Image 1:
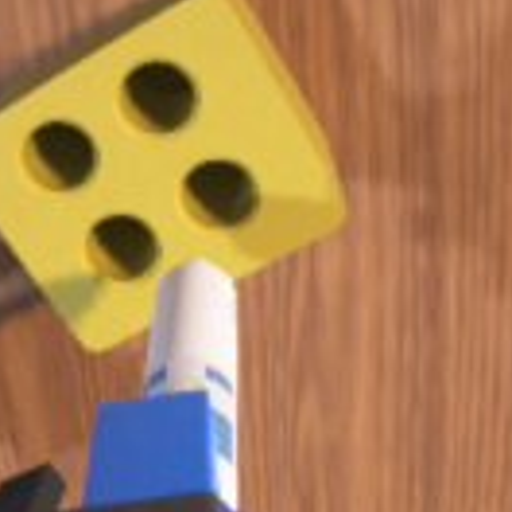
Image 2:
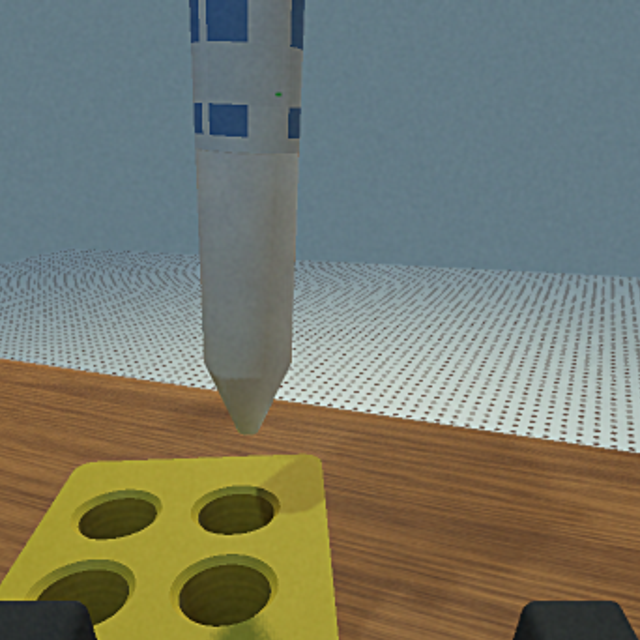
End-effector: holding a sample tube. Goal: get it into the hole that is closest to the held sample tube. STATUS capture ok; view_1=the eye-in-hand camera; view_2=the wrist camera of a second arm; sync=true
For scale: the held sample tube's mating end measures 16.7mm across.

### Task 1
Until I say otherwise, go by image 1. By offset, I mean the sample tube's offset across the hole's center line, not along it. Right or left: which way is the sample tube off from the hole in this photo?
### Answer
It's off to the left.

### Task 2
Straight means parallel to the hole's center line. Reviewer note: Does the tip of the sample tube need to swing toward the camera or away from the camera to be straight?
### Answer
The tip needs to swing 4.5° away from the camera.

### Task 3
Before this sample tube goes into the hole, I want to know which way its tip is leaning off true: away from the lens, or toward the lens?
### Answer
Toward the lens

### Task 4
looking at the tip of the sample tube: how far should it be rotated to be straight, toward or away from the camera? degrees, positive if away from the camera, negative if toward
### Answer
+4.5°

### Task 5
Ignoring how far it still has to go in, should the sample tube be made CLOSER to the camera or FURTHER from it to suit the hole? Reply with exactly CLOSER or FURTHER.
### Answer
CLOSER

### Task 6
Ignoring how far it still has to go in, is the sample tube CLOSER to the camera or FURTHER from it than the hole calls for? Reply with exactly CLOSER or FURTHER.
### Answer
FURTHER
